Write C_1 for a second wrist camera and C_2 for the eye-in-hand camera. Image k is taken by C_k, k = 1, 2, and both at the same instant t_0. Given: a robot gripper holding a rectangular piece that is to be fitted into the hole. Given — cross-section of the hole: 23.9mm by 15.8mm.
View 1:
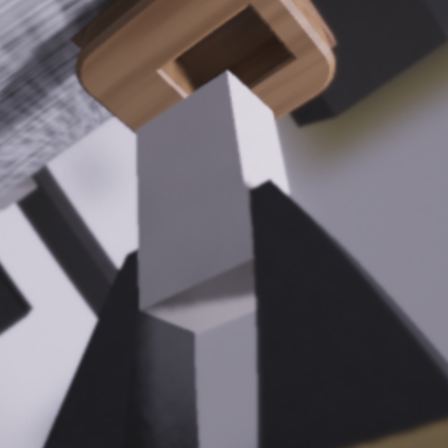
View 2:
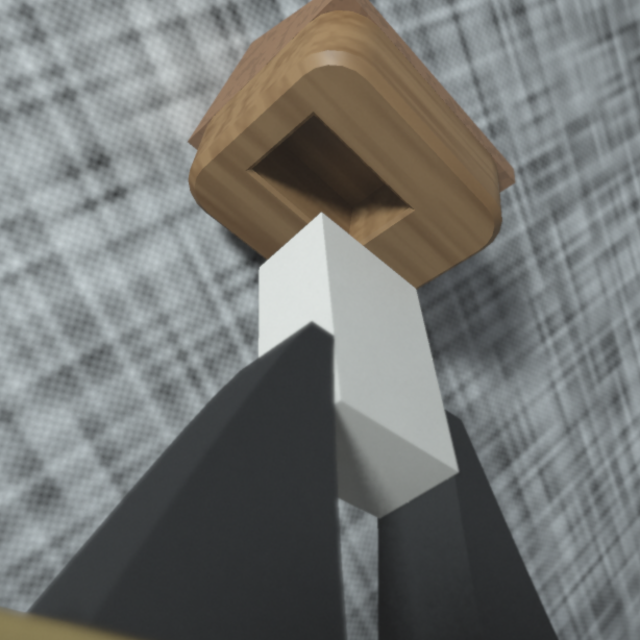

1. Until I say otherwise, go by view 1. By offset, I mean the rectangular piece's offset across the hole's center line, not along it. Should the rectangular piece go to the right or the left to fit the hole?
It should go to the right.
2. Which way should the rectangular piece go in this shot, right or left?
It should go right.
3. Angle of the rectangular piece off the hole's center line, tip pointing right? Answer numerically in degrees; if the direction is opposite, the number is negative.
-2
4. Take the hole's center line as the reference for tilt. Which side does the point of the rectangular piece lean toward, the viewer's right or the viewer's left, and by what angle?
The viewer's left, 2°
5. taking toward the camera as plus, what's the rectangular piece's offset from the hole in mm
-2.2 mm
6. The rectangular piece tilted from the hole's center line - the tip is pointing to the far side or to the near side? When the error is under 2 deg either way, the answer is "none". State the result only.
near side
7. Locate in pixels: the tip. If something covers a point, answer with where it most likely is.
(203, 120)
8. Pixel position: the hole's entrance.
(226, 63)
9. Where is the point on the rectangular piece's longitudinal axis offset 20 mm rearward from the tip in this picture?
(212, 204)
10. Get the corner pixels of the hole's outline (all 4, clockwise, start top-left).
(160, 71), (249, 6), (292, 58), (206, 115)
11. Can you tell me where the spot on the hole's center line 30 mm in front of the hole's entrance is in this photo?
(235, 152)
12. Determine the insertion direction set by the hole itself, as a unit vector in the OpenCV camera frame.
[-0.06, -0.71, 0.70]
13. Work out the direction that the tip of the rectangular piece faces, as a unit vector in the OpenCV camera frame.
[-0.11, -0.82, 0.56]
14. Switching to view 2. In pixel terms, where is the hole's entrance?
(331, 190)
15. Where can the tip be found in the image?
(339, 278)
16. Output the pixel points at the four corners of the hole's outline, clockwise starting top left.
(251, 171), (313, 117), (409, 209), (346, 252)
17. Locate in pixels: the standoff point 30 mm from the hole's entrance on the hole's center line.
(311, 312)
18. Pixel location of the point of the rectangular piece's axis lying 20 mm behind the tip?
(350, 364)
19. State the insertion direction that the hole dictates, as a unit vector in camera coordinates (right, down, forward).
[0.06, -0.76, 0.64]
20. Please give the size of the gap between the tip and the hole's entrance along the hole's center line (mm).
16.9 mm
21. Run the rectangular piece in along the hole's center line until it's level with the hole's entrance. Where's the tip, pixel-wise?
(348, 215)
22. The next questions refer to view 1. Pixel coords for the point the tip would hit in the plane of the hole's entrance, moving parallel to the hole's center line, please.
(202, 74)
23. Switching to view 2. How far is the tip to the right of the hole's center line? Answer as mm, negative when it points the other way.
3.7
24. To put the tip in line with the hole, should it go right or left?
left
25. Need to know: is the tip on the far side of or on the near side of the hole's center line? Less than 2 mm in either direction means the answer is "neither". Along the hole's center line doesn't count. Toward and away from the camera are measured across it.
far side
